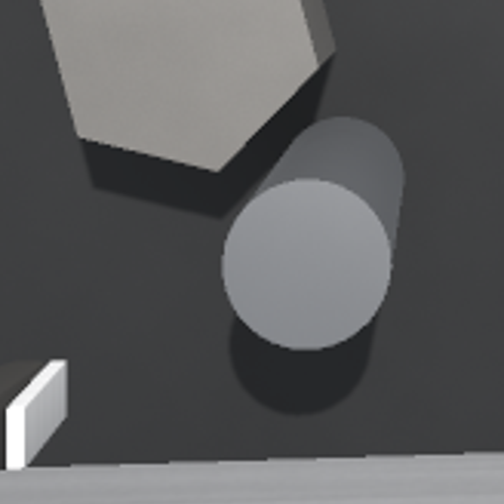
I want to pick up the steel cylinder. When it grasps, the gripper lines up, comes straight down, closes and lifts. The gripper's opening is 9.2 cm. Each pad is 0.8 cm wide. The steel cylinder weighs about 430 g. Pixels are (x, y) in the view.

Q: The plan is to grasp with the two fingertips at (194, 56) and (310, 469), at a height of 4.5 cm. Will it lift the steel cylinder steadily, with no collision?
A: No.
